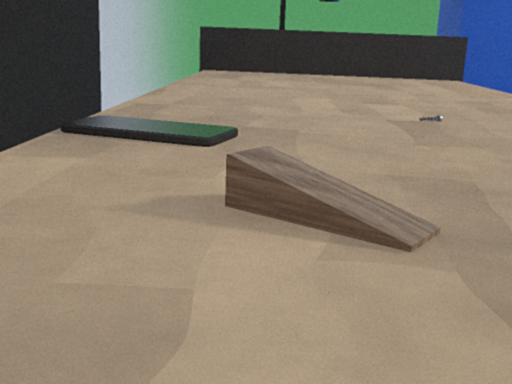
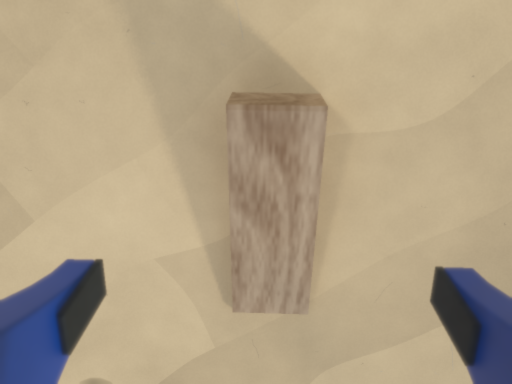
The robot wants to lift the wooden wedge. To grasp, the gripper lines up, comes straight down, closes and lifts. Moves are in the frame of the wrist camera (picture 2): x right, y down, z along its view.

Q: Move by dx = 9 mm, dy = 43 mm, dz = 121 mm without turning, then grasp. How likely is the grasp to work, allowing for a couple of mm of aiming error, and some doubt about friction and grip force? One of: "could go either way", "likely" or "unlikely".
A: unlikely
